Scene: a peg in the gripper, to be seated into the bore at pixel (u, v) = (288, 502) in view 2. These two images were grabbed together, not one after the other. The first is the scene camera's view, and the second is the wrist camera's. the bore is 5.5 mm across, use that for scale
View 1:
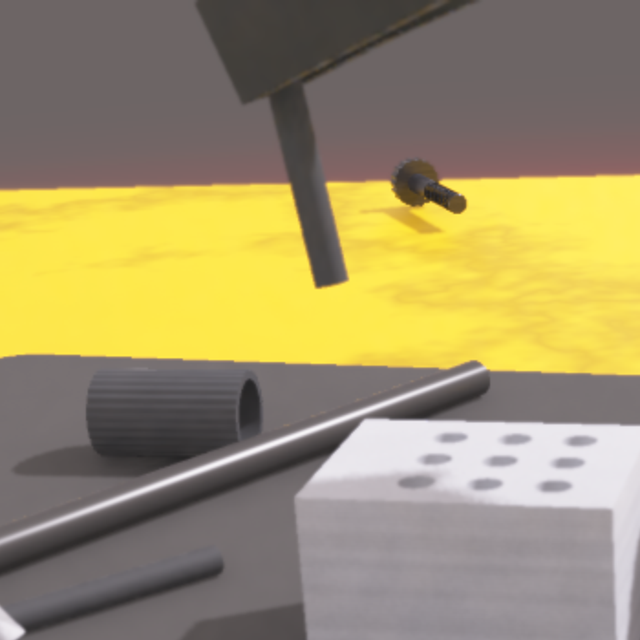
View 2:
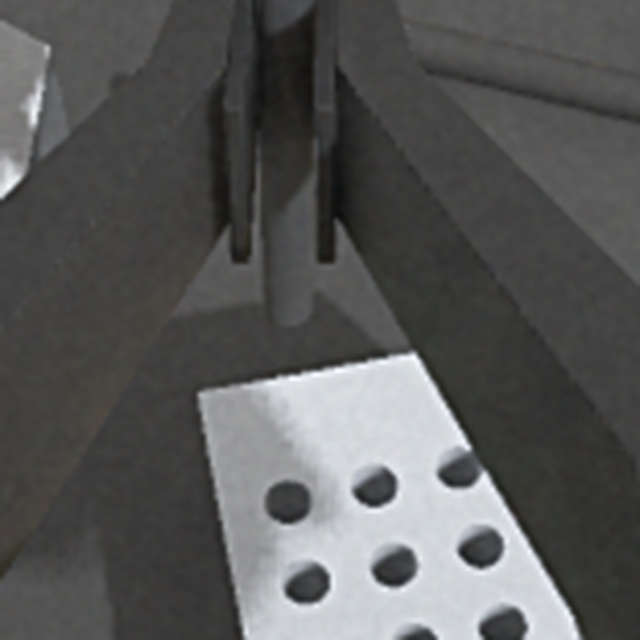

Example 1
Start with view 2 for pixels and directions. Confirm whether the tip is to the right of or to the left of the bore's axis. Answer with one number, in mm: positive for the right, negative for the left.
1.5
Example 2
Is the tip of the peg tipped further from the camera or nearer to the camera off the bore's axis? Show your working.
Tip at (287, 307)
30 mm back along its center line: (286, 99)
If it were straight, that would be at (278, 150)
The difference has a component of 54.2 px further from the camera
At about 9.6 px/mm, that's 54.2 / 9.6 = 5.6 mm
Its rear end leans asin(5.6 / 30) = 11° that way, so its tip points nearer to the camera
So: Nearer
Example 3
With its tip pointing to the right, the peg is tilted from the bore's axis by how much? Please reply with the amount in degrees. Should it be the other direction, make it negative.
-2
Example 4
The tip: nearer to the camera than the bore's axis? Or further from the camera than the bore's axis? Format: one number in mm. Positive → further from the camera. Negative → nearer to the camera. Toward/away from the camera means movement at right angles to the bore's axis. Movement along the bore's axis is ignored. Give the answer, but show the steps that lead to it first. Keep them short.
View 2: tip at (287, 307), bore at (288, 502)
View 1: tip at (332, 284), bore at (416, 482)
Let g be the gap along the axis, d the offset away from view 2's camera, and s the offset to the right in view 2
s ≈ 1.5 mm
In view 2 it looks 20.0 mm out along the axis: 0.33 g + 0.94 d - 0.01 s = 20.0
In view 1 it looks 28.4 mm out along the axis: 0.94 g + 0.13 d + 0.31 s = 28.4
Solving: g = 28.1 mm, d = 11.4 mm
So: 11.4
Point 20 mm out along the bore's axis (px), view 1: (407, 346)
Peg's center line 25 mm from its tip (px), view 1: (289, 105)
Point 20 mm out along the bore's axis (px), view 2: (282, 439)
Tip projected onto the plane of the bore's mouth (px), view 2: (294, 411)
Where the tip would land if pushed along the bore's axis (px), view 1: (347, 473)
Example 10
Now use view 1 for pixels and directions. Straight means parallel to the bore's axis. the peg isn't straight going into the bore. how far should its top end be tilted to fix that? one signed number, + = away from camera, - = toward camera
-6°
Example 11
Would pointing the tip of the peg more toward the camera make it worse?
Yes
